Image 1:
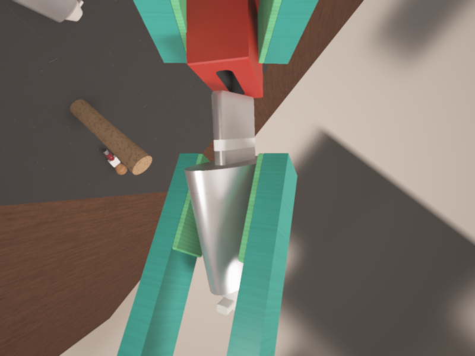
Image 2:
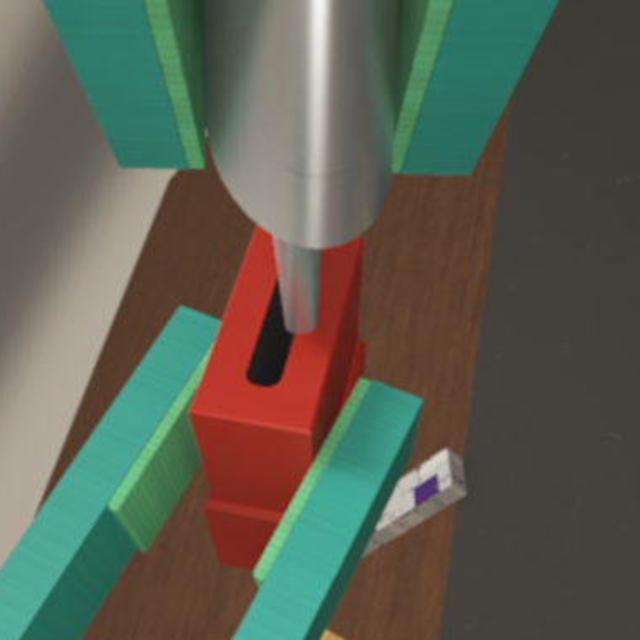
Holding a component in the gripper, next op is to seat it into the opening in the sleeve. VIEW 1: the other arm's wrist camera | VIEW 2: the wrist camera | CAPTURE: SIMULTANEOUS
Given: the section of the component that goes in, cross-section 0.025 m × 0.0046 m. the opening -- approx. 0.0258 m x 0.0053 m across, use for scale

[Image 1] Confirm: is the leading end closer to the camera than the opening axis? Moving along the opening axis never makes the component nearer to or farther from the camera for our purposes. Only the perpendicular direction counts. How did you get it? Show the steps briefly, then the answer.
Image 1: leading end at (234, 94), opening at (232, 84)
Image 2: leading end at (293, 280), opening at (282, 317)
Let g be the gap along the axis, d the offset away from image 1's camera, and s the offset to the right in image 1
s ≈ 0.8 mm
In image 1 it looks 3.6 mm out along the axis: 0.95 g + 0.32 d = 3.6
In image 2 it looks 2.1 mm across the axis (right is positive): 0.48 d - 0.88 s = 2.1
Solving: g = 1.8 mm, d = 5.8 mm
Final answer: No
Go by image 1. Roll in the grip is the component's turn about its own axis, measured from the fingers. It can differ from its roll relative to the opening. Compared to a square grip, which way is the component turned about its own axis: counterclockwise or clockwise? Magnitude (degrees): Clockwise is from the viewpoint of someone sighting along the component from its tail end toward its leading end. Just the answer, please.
Counterclockwise, 7°
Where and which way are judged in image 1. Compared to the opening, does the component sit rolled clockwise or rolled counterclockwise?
Counterclockwise
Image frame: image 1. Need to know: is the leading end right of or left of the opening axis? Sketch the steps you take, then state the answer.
Leading end at (234, 94), opening at (232, 84)
Gap along the axis ≈ 1.8 mm
Pushed straight in, it lands at (234, 89)
Its miss has a component of 2.2 px right
Scale that way ≈ 2.82 px/mm
Offset = 2.2 / 2.82 = 0.8 mm
Final answer: Right
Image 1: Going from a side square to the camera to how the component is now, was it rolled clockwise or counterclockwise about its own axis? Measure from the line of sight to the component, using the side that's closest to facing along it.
Counterclockwise
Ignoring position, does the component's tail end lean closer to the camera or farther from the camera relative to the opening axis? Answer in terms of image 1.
Farther
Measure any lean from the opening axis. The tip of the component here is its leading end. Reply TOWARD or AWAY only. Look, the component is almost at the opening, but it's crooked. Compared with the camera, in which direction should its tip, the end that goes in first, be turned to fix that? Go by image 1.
AWAY
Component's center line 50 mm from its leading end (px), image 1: (239, 225)
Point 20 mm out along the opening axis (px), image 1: (233, 142)
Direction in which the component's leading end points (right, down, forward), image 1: [-0.04, -0.99, -0.16]
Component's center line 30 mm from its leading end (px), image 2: (295, 66)
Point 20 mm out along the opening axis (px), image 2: (274, 206)
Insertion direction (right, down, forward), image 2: [0.03, 0.46, 0.88]
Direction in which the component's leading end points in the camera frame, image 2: [-0.01, 0.58, 0.81]
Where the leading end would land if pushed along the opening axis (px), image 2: (293, 289)
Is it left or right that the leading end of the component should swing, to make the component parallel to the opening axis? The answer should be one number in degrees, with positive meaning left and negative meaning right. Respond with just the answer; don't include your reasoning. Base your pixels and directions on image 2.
-3
